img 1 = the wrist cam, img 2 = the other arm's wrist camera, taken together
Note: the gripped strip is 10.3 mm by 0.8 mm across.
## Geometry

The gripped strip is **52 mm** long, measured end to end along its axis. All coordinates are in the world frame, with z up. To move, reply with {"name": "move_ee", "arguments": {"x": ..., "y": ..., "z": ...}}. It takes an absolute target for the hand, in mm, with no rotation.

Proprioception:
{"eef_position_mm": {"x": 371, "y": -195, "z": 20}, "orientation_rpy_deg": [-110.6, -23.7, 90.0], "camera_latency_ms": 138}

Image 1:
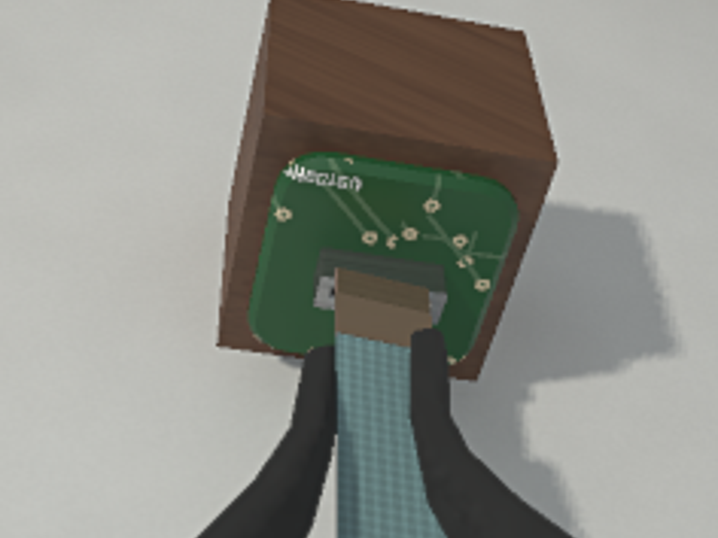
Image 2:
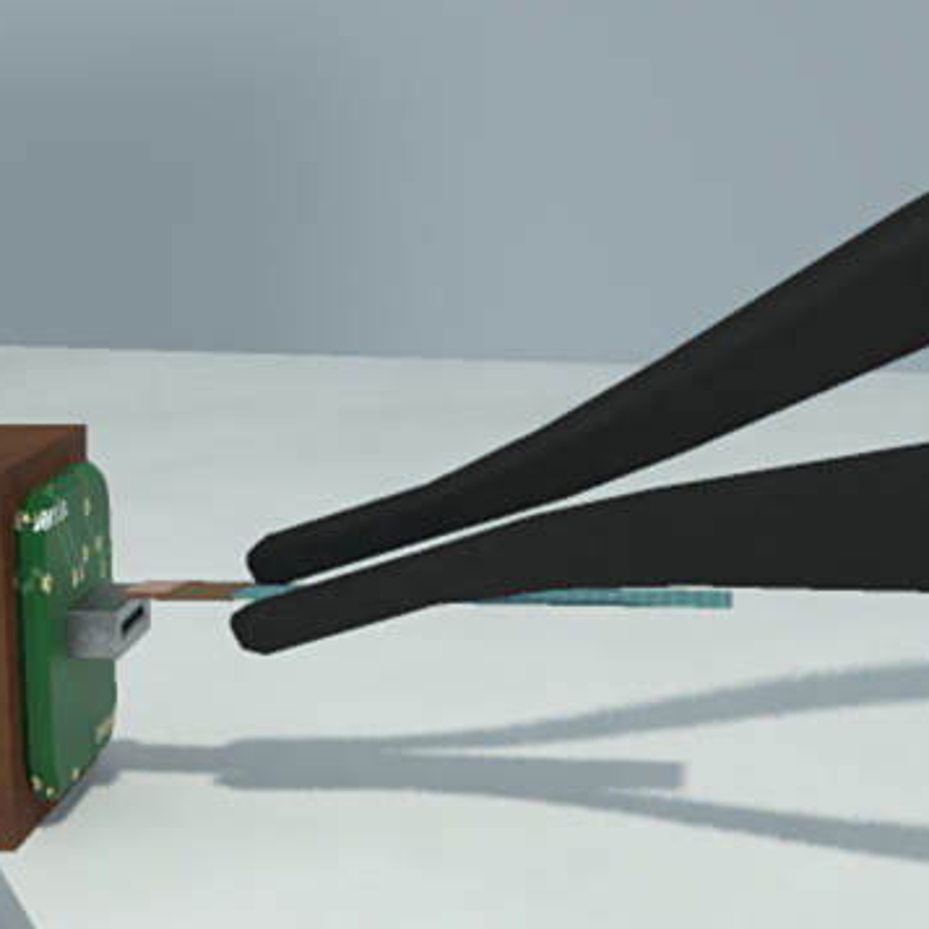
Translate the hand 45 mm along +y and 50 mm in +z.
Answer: {"name": "move_ee", "arguments": {"x": 371, "y": -150, "z": 70}}
